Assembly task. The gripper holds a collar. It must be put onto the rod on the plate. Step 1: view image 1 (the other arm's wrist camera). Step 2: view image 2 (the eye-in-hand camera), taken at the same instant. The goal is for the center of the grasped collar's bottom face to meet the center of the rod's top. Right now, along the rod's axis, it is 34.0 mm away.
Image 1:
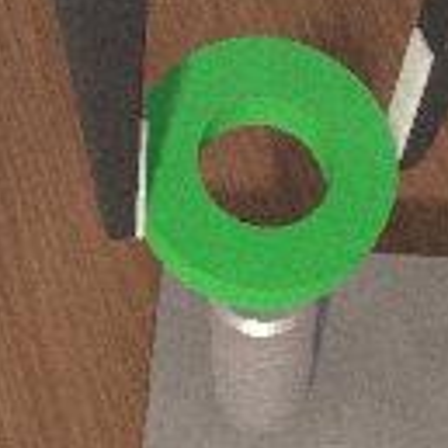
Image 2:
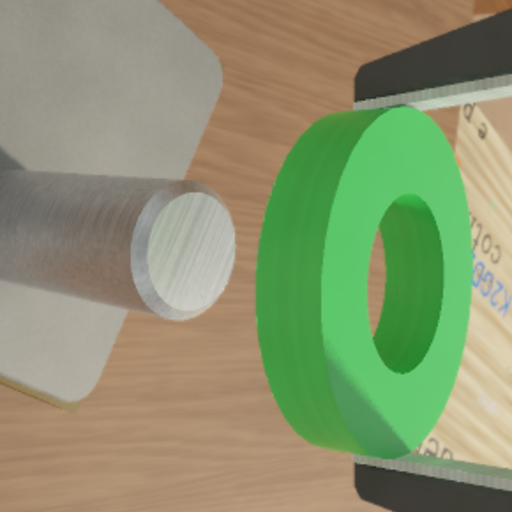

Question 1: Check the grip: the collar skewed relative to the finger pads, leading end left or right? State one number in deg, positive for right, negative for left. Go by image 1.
3
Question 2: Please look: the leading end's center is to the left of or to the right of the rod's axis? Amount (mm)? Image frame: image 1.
1.1 mm left
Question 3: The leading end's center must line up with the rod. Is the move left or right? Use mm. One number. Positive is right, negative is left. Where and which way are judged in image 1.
1.1
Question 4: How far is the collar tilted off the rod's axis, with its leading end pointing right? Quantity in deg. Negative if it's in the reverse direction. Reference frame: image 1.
-7
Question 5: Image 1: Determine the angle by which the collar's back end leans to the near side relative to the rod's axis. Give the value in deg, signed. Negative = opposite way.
7
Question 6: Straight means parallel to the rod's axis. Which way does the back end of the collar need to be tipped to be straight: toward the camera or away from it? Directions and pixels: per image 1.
The back end needs to be tipped away from the camera.
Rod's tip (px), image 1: (263, 279)
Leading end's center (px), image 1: (259, 186)
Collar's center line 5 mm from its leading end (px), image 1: (262, 173)
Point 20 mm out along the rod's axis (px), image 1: (264, 228)
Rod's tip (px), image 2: (193, 251)
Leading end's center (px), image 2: (347, 280)
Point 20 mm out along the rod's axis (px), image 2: (278, 264)
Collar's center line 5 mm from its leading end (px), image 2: (378, 282)
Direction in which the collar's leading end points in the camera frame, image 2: [-0.80, -0.05, 0.60]
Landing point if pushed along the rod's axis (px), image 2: (190, 257)
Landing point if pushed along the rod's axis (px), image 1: (258, 279)
